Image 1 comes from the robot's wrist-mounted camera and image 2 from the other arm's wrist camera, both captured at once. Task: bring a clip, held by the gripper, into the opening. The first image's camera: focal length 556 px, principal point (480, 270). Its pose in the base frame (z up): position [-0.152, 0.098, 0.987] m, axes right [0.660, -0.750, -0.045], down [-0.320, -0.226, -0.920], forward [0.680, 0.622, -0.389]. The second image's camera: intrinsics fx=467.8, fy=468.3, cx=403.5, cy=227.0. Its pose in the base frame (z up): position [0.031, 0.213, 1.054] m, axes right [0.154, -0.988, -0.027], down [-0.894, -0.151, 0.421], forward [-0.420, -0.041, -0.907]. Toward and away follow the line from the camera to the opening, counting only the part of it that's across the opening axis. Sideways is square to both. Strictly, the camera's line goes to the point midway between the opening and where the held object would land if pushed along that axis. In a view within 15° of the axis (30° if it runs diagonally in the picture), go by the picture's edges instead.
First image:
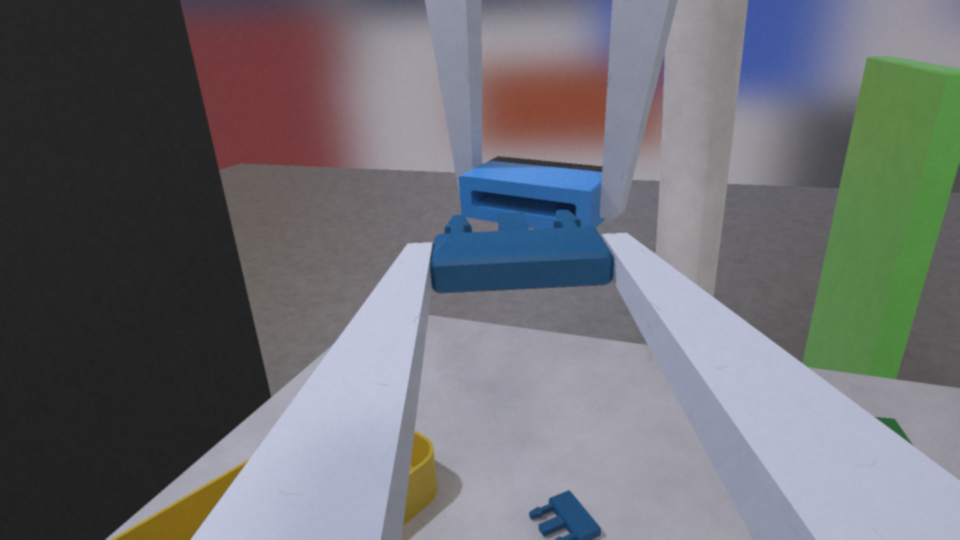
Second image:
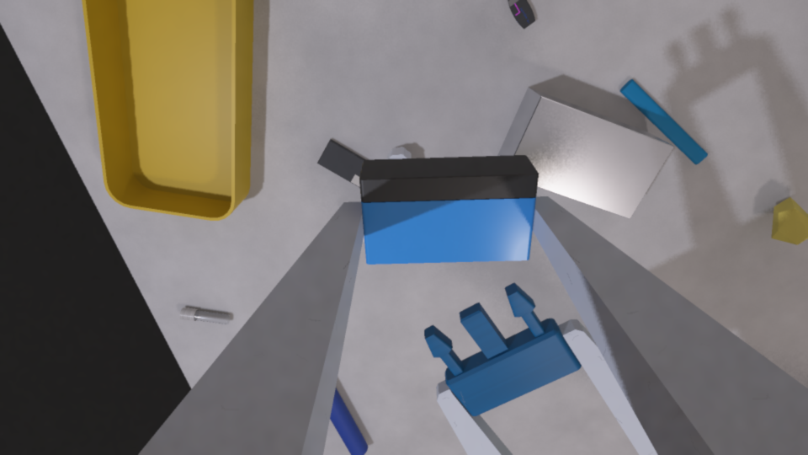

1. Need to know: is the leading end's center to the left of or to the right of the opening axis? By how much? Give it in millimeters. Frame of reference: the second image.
right, 6.9 mm
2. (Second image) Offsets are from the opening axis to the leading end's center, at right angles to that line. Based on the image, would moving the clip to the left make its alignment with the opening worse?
No
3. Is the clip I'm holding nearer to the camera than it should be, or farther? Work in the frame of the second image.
It's nearer than it should be.
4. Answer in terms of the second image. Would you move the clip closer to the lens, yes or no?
No
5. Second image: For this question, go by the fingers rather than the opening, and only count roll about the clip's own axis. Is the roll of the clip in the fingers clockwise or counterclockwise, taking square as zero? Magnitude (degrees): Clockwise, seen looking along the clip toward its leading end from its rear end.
0°
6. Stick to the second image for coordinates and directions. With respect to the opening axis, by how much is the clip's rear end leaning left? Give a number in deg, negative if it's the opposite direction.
-32
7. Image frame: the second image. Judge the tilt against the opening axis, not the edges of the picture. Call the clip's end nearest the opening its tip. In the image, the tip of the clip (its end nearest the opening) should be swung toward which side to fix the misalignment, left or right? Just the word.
right
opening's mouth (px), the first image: (521, 205)
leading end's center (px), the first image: (510, 221)
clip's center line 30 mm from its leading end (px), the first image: (520, 266)
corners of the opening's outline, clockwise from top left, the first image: (470, 189), (576, 204), (575, 221), (471, 206)
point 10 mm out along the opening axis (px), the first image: (505, 216)
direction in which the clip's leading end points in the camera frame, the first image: [-0.02, -0.40, 0.92]
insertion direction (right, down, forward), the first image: [0.51, -0.41, 0.76]
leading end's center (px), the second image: (469, 311)
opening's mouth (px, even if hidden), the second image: (445, 249)
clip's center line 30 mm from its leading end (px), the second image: (518, 378)
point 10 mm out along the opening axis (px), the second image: (445, 279)
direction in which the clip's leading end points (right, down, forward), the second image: [-0.55, -0.75, -0.35]
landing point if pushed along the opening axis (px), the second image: (471, 254)
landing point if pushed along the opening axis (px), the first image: (541, 198)
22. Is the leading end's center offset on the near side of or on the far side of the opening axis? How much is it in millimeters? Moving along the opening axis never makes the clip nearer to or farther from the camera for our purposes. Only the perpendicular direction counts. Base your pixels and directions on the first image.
near side, 7.0 mm
